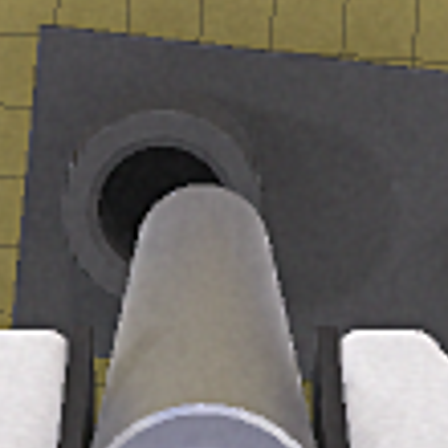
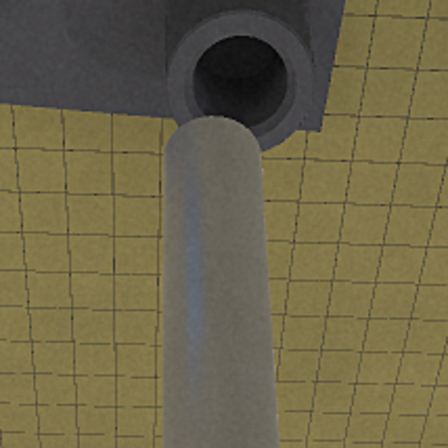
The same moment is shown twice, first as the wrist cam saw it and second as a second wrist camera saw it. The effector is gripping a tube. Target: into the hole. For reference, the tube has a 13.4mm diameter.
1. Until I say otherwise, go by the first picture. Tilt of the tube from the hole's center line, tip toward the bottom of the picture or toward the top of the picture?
down
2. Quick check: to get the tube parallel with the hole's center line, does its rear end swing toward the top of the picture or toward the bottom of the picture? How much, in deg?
down, 5.1°
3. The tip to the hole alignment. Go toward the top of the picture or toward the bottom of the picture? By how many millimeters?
up, 0.2 mm
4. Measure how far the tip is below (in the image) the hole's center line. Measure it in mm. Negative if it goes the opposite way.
+0.2
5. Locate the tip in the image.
(203, 251)
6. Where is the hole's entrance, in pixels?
(162, 212)
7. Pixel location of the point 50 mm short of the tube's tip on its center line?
(203, 330)
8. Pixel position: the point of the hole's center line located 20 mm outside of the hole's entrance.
(158, 251)
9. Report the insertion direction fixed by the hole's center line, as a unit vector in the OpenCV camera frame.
[0.00, -0.29, 0.96]
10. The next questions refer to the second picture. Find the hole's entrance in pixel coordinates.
(240, 88)
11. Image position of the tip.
(212, 160)
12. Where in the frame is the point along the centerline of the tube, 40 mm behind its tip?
(218, 377)
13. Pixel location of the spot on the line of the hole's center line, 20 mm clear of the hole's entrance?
(245, 165)
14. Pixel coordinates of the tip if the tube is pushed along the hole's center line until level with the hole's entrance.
(209, 87)
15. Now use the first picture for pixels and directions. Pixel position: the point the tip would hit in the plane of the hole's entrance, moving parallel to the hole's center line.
(202, 214)
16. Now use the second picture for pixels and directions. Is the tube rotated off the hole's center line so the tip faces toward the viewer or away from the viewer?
toward
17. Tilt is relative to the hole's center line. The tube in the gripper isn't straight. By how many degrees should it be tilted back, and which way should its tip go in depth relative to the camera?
5.1°, tip away from the camera
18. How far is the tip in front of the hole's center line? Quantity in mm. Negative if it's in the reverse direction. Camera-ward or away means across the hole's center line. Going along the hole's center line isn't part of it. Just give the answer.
+0.4
